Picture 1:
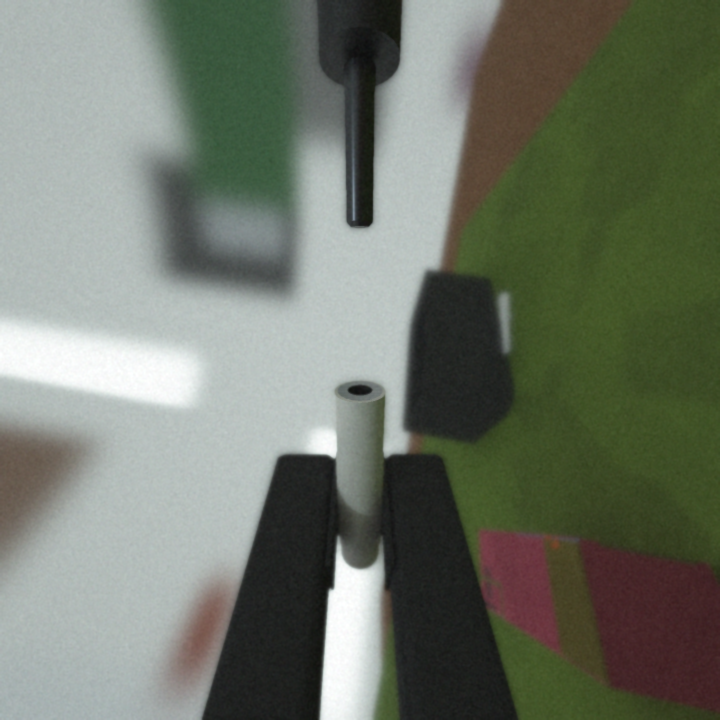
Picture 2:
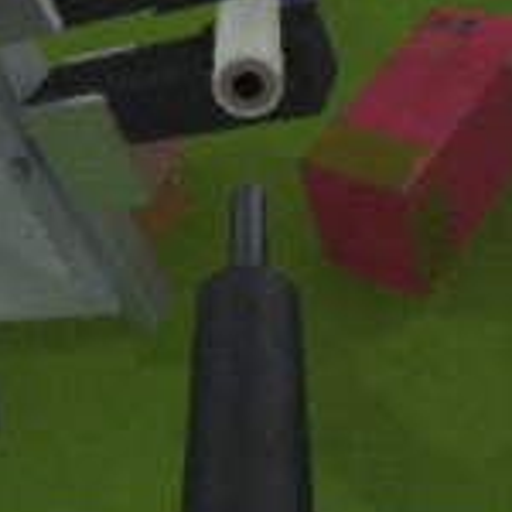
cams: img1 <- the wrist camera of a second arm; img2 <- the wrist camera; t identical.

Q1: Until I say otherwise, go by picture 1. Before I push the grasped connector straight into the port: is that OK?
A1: Yes. It's lined up and straight, so slide it straight in.
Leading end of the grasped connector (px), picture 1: (359, 227)
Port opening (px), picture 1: (360, 390)
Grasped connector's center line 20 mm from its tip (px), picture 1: (359, 40)
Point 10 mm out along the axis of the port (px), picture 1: (360, 334)
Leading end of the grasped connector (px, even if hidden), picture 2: (247, 195)
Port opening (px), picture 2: (247, 85)
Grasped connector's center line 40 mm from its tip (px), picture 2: (247, 500)
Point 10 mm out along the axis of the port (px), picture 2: (247, 123)
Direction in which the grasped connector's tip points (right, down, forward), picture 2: [0.01, -0.61, 0.79]
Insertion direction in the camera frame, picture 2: [0.01, -0.61, 0.79]
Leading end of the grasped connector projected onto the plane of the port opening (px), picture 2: (248, 85)
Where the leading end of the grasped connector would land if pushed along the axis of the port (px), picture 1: (359, 389)
